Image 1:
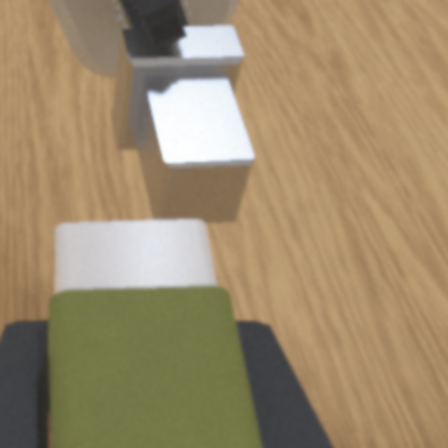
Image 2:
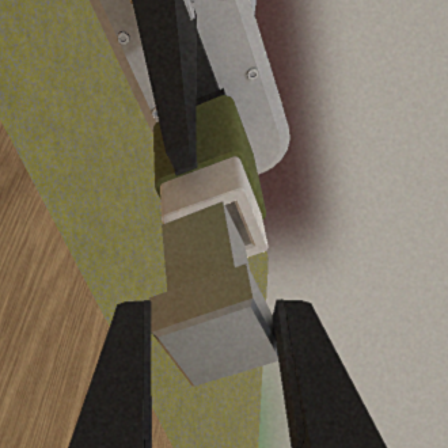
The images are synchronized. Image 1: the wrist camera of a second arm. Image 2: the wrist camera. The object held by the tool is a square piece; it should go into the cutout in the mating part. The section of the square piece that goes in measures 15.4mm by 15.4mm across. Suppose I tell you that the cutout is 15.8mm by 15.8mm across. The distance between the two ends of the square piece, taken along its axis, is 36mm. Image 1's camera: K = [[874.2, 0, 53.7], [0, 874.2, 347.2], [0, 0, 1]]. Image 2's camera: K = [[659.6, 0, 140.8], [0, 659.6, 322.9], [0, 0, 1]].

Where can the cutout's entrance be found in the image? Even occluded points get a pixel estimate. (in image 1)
[125, 270]

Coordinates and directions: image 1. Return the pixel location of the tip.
[203, 196]

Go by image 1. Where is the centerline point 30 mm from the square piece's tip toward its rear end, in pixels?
[173, 89]

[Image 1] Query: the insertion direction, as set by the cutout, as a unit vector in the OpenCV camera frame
[0.04, 0.80, -0.60]

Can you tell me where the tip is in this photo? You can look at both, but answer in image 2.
[203, 232]

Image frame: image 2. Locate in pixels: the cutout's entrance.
[216, 234]

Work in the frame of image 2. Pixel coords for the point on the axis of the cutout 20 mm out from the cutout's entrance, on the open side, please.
[222, 285]

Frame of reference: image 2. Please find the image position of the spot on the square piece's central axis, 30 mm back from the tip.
[217, 328]

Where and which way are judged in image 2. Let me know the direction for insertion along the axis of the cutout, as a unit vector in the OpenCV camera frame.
[-0.01, -0.73, 0.68]

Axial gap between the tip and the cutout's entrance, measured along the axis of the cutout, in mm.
17 mm

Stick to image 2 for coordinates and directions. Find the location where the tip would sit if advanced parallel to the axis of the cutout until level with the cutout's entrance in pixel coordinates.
[199, 192]

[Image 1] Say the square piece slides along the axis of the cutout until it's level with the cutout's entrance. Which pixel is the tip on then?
[217, 265]

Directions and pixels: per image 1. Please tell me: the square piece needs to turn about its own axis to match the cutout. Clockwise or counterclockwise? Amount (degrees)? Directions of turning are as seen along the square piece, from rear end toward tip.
Clockwise, 2 deg

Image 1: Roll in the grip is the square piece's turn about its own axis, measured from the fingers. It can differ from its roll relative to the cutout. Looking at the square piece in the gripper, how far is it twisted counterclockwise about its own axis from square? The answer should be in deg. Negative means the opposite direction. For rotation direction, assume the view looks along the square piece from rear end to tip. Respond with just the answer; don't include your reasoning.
+25

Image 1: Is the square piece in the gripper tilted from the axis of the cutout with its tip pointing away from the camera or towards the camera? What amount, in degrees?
Away, 1 deg

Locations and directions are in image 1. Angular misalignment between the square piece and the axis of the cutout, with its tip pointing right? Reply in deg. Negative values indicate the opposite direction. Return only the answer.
+3

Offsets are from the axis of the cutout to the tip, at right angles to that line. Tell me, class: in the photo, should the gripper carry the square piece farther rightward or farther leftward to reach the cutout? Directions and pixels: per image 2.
It should carry it farther rightward.

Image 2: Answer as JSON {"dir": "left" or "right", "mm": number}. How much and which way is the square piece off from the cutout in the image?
{"dir": "left", "mm": 3}

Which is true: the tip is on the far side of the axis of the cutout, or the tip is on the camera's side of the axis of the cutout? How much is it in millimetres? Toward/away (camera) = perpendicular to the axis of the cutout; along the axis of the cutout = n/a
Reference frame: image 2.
Camera's side, 15 mm

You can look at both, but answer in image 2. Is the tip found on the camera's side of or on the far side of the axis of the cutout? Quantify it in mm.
Camera's side, 15 mm
